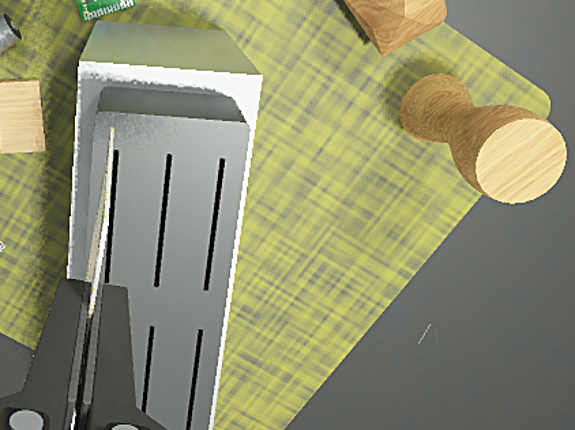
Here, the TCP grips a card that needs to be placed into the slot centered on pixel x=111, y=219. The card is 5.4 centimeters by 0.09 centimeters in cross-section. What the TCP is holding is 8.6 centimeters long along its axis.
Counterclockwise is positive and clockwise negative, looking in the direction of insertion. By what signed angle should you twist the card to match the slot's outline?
+5.2°
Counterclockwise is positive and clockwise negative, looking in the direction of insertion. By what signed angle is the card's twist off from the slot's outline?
-5.2°
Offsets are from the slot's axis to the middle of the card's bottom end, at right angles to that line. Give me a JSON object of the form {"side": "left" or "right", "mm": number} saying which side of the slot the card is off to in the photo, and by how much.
{"side": "left", "mm": 4.6}
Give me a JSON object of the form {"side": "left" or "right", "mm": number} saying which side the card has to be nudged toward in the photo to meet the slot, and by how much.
{"side": "right", "mm": 4.6}
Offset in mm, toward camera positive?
21.2 mm
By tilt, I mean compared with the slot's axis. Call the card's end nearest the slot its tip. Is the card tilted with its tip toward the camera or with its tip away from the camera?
It's tilted 4.5° with its tip away from the camera.
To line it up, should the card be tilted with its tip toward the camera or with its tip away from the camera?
Tilt it 4.5° with its tip toward the camera.
